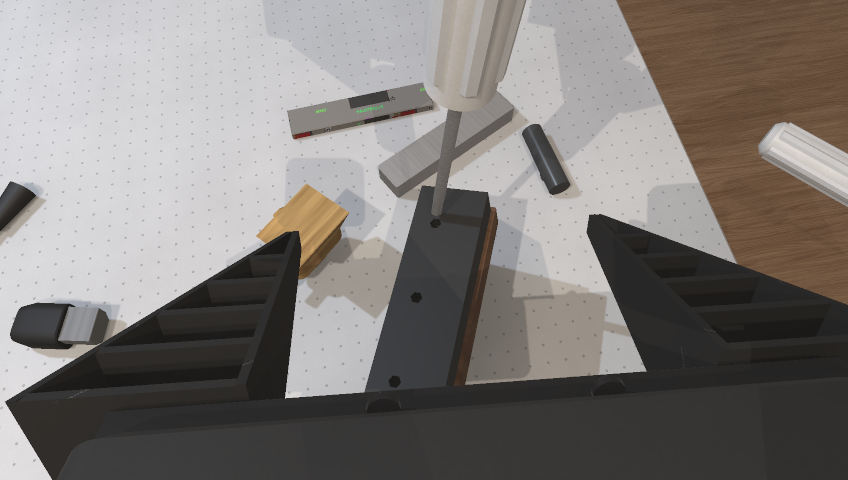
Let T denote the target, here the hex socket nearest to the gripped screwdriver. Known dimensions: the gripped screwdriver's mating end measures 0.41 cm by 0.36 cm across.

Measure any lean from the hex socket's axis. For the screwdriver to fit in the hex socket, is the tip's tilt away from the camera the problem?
Yes
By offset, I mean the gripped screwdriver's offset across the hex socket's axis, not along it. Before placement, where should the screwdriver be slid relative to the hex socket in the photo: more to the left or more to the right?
It should be slid more to the left.
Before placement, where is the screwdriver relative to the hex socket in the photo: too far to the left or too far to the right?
It's too far to the right.
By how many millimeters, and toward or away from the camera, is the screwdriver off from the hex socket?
3 mm away from the camera.
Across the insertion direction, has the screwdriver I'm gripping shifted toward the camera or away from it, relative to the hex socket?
It has shifted away from the camera.
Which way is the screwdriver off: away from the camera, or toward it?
away
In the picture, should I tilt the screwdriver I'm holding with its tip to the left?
No
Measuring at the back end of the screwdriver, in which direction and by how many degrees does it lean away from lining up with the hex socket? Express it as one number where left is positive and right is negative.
-14°
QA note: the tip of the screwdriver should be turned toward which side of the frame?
Right
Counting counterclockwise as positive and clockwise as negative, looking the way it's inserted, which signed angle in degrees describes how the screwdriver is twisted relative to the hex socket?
-17°
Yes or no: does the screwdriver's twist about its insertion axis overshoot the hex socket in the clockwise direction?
Yes
